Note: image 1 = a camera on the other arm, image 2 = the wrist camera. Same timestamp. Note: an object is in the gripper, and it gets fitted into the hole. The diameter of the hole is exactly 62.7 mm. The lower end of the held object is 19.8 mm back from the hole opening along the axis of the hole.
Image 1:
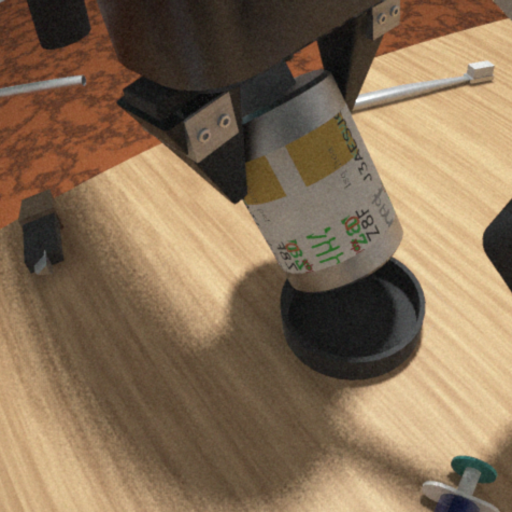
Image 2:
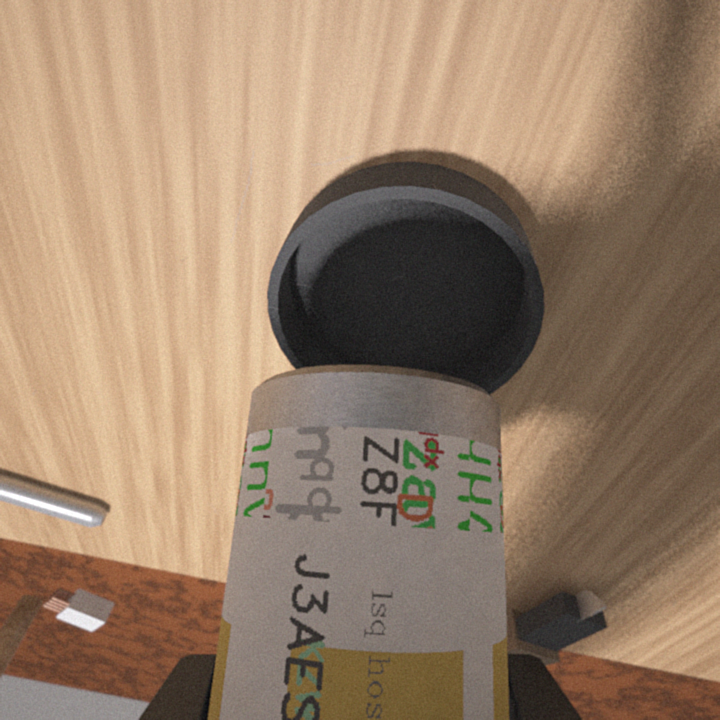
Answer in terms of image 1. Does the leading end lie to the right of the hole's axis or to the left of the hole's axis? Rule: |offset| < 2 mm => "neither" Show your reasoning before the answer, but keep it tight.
Leading end at (346, 256), hole at (353, 299)
Gap along the axis ≈ 19.8 mm
Pushed straight in, it lands at (345, 284)
Its miss has a component of 8.0 px left
Scale that way ≈ 2.13 px/mm
Offset = 8.0 / 2.13 = 3.8 mm
Answer: Left

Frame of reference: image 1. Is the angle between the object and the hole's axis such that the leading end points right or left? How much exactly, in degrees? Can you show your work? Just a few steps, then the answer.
Leading end at (346, 256)
50 mm back along its center line: (296, 158)
If it were straight, that would be at (349, 168)
The difference has a component of 55.8 px left
At about 2.53 px/mm, that's 55.8 / 2.53 = 22.1 mm
Its back end leans asin(22.1 / 50) = 26° that way, so its leading end points right
Answer: Right, 26°

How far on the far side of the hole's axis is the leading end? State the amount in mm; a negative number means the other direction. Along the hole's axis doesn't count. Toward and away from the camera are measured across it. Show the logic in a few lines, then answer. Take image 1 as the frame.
Image 1: leading end at (346, 256), hole at (353, 299)
Image 2: leading end at (374, 399), hole at (401, 321)
Let g be the gap along the axis, d the offset away from image 1's camera, and s the offset to the right in image 1
s ≈ -3.8 mm
In image 1 it looks 19.0 mm out along the axis: 0.61 g + 0.79 d + 0.01 s = 19.0
In image 2 it looks -4.5 mm across the axis (right is positive): -0.78 d - 0.63 s = -4.5
Solving: g = 19.8 mm, d = 8.8 mm
Answer: 8.8

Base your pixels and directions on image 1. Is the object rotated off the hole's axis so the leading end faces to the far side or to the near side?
Near side

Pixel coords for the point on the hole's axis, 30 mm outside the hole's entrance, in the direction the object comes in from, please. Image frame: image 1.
(355, 256)

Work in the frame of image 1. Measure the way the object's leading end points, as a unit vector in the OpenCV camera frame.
[0.42, 0.75, 0.50]

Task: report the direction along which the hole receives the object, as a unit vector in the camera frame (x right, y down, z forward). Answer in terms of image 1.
[0.00, 0.58, 0.82]

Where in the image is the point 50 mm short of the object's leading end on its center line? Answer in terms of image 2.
(361, 643)

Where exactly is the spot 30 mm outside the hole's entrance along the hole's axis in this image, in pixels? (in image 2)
(393, 406)

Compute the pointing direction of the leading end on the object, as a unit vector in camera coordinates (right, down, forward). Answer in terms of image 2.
[0.06, -0.95, 0.31]

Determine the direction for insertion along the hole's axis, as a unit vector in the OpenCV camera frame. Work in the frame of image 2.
[0.11, -0.63, 0.76]

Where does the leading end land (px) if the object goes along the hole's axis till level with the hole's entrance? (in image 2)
(381, 346)

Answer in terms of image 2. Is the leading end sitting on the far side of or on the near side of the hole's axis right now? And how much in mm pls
Far side, 8.6 mm
